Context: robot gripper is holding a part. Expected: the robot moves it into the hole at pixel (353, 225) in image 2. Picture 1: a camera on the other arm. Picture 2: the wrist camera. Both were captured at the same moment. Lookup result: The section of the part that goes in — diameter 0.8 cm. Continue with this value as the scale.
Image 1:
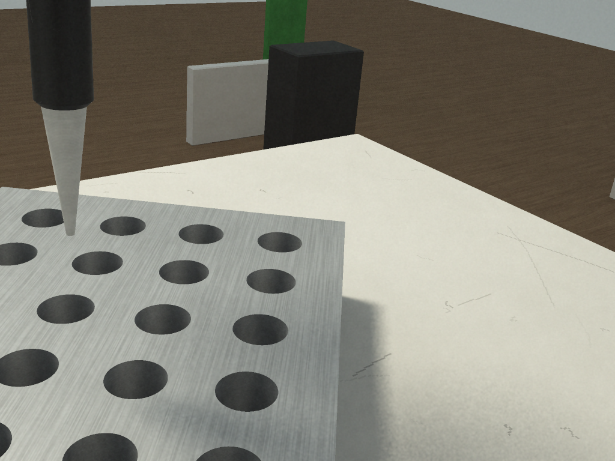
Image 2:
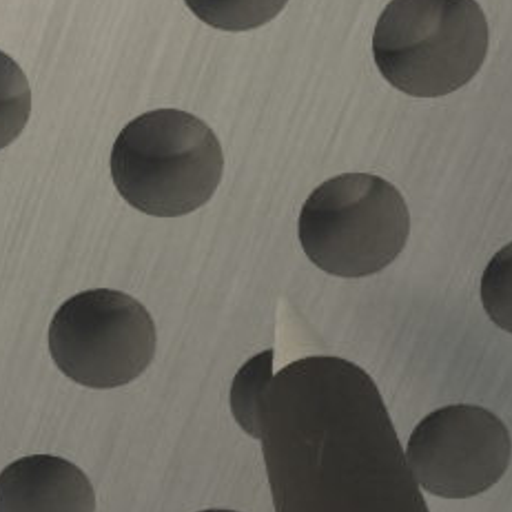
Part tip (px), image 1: [70, 234]
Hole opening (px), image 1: [135, 378]
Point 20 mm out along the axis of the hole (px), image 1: [134, 299]
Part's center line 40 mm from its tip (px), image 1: [59, 24]
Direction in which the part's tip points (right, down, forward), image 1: [-0.08, 0.91, 0.40]
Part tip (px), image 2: [285, 303]
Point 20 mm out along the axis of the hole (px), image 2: [379, 285]
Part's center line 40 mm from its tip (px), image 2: [342, 487]
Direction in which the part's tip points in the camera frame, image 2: [-0.02, -0.30, 0.95]
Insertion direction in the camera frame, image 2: [-0.01, -0.33, 0.94]
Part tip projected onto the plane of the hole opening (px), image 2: [258, 198]
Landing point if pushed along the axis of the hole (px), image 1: [79, 374]
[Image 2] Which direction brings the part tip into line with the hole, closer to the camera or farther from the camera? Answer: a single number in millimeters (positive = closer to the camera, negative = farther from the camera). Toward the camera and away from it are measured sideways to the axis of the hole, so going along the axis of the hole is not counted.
-7.2
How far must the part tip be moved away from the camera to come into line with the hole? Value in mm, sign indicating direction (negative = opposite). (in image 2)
7.2
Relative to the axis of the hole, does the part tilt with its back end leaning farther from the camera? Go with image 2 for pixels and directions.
No
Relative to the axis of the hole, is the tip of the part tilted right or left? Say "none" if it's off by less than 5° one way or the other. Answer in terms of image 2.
none
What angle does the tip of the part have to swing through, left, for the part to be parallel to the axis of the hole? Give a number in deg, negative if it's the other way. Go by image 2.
-1.2
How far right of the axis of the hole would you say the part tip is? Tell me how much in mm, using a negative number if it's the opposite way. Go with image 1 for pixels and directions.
-11.6
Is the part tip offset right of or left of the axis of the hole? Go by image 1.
Left
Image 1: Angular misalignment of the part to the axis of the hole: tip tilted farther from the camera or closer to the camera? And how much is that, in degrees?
Closer, 1.9°
